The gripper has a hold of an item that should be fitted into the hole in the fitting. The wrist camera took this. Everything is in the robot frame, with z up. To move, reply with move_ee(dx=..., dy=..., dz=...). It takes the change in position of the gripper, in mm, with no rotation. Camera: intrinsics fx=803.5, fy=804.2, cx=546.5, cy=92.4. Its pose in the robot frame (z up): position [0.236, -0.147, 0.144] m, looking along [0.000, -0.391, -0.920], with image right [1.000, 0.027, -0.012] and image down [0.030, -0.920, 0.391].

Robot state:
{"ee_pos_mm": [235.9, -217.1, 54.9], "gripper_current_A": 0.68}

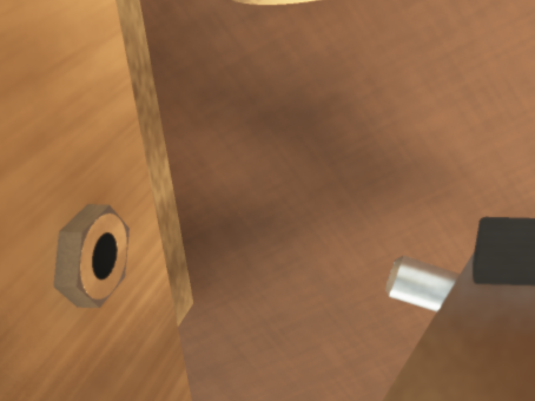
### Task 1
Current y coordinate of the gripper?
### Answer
-217.1
